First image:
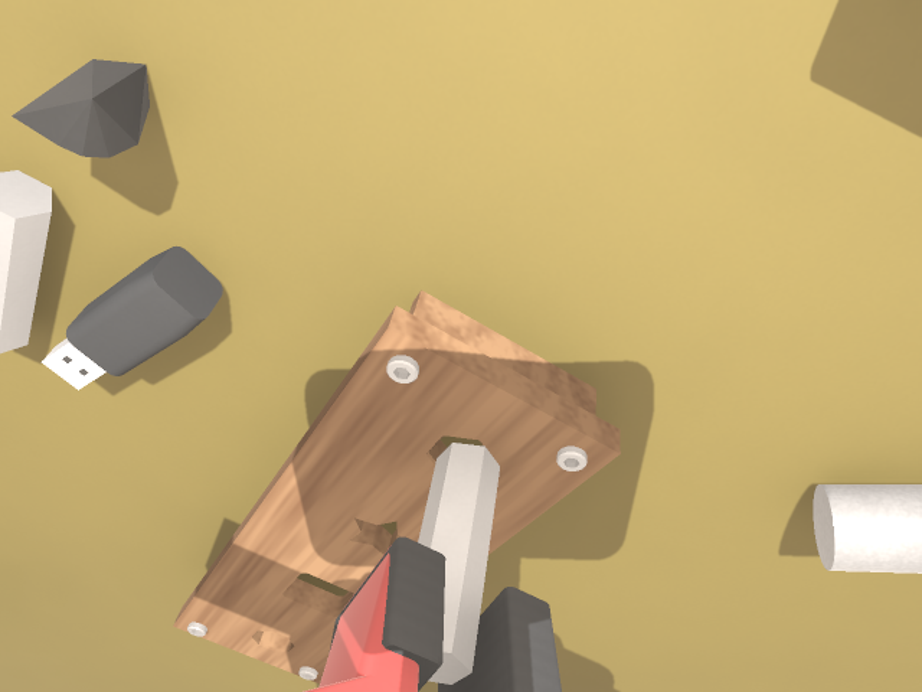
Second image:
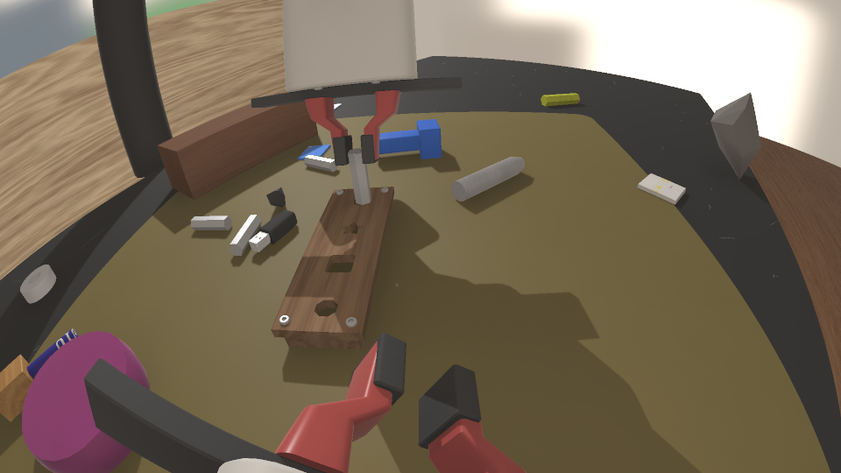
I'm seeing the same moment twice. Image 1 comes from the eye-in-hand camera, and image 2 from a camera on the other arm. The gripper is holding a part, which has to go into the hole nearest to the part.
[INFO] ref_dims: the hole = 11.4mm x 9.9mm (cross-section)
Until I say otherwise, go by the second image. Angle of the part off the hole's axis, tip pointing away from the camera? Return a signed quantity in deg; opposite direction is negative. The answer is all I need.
0

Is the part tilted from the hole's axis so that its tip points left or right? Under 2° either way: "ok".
ok

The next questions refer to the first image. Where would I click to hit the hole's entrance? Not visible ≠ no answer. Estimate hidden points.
(461, 458)

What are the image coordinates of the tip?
(468, 462)

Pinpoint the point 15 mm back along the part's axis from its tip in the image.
(454, 538)

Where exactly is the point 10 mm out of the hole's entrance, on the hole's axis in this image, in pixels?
(451, 506)

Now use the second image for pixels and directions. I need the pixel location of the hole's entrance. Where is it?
(361, 201)

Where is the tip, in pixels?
(363, 200)

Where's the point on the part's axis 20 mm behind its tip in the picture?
(359, 173)

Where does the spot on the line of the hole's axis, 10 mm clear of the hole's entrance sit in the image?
(359, 187)

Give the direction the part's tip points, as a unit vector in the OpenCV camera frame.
[0.06, 0.81, 0.58]

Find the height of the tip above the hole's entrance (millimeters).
0.2

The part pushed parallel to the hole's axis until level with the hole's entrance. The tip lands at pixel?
(363, 201)

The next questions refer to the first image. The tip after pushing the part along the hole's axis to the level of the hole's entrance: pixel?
(468, 461)

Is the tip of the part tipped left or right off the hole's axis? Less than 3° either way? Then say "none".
none
